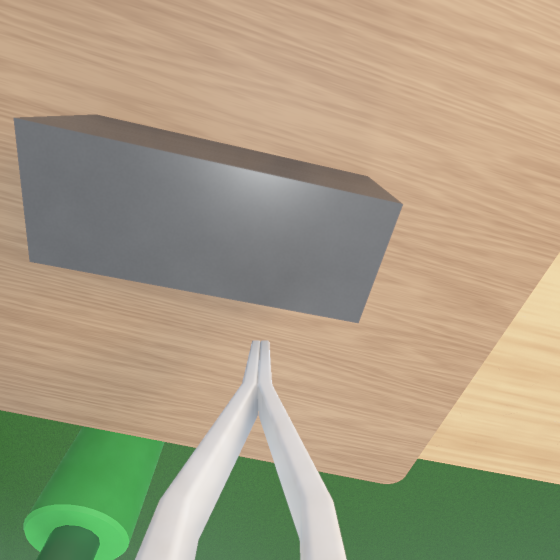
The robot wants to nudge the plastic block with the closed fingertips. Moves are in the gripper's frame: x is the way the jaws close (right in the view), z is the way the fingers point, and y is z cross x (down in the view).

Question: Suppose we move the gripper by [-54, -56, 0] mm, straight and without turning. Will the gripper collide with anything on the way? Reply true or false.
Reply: true

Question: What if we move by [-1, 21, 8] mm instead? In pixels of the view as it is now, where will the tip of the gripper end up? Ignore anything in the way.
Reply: [260, 379]

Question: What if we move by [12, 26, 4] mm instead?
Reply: [284, 391]
